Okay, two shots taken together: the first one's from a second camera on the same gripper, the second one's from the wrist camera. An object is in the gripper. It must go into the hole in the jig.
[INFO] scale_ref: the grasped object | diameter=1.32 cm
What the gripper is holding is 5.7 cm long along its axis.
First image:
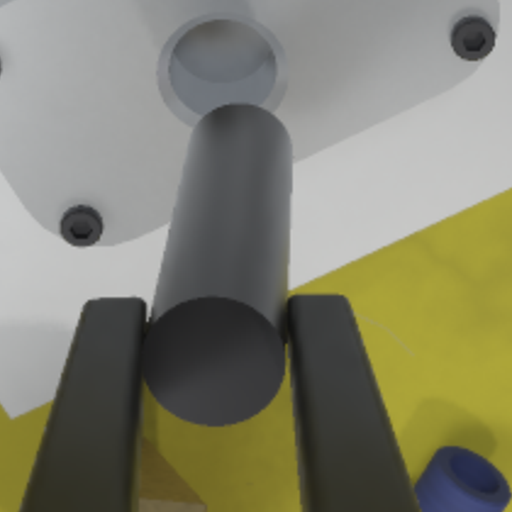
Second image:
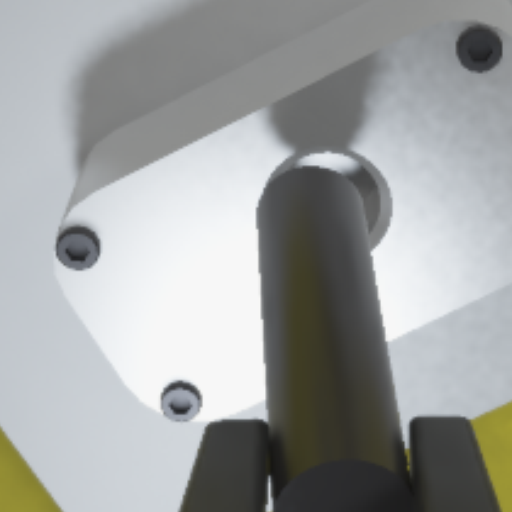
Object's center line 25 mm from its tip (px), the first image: (230, 229)

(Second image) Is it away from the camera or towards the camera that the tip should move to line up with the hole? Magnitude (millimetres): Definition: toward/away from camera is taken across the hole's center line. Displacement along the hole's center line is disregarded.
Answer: 4.9 mm away

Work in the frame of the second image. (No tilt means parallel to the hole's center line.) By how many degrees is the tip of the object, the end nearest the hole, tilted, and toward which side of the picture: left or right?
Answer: 4° to the left
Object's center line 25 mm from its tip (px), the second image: (322, 325)
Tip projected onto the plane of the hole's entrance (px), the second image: (311, 172)

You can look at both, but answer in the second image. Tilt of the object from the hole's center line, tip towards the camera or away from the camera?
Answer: Towards

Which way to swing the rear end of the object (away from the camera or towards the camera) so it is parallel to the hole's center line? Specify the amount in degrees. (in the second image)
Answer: 6 degrees towards
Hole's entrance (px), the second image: (327, 208)
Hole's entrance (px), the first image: (222, 74)
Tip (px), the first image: (240, 153)
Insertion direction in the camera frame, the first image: [-0.06, -0.45, 0.89]
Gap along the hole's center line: 13.6 mm
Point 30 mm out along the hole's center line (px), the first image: (225, 175)
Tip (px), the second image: (310, 214)
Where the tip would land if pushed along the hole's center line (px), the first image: (238, 109)

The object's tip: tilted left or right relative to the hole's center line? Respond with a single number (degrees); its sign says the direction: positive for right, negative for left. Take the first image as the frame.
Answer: 3

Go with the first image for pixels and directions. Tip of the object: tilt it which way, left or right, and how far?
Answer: 3° to the left
